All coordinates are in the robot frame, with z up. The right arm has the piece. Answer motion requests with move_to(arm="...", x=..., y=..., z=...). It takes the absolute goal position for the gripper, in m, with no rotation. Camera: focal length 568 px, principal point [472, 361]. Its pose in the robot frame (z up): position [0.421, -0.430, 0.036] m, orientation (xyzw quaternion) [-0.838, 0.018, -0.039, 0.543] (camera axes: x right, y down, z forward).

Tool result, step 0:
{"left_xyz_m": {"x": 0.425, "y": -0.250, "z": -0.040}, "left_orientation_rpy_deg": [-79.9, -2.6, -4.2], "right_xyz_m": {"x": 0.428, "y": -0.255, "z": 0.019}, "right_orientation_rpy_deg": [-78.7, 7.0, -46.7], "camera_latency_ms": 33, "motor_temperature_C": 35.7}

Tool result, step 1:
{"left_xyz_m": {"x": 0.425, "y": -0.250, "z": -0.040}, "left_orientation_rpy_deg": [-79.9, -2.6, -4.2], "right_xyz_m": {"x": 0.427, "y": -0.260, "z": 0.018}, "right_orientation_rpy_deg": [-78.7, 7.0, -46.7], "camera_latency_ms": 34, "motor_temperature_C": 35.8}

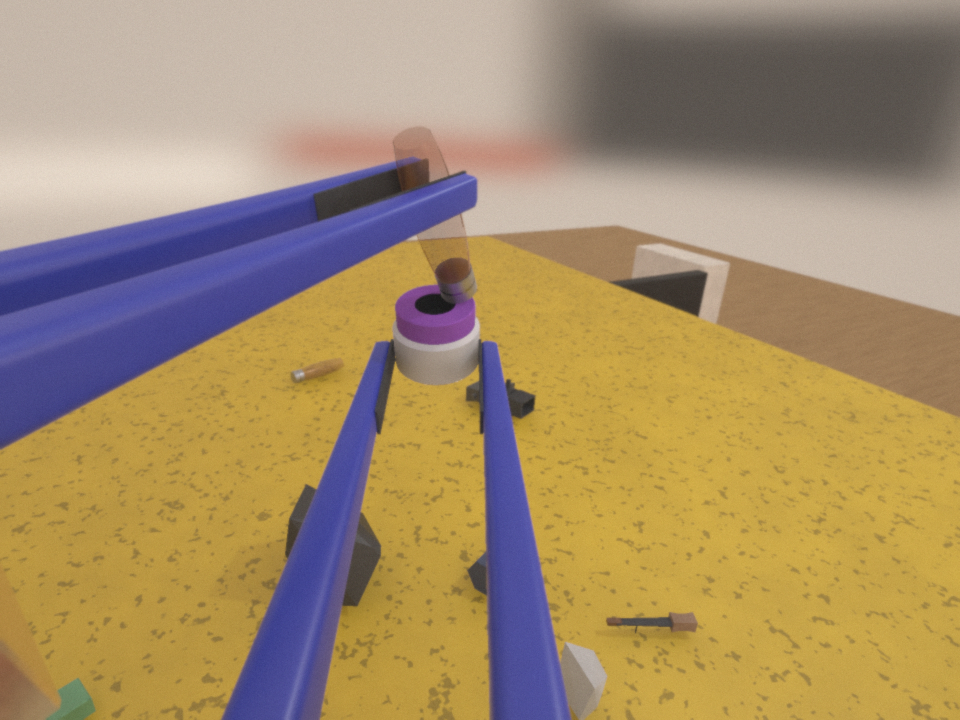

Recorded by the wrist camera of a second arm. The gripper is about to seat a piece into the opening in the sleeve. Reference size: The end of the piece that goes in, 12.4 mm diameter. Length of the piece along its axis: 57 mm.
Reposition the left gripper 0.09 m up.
move_to(arm="left", x=0.425, y=-0.250, z=0.050)
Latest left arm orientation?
[-79.9, -2.6, -4.2]
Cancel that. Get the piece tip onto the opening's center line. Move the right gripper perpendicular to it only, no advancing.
move_to(arm="right", x=0.419, y=-0.264, z=0.017)
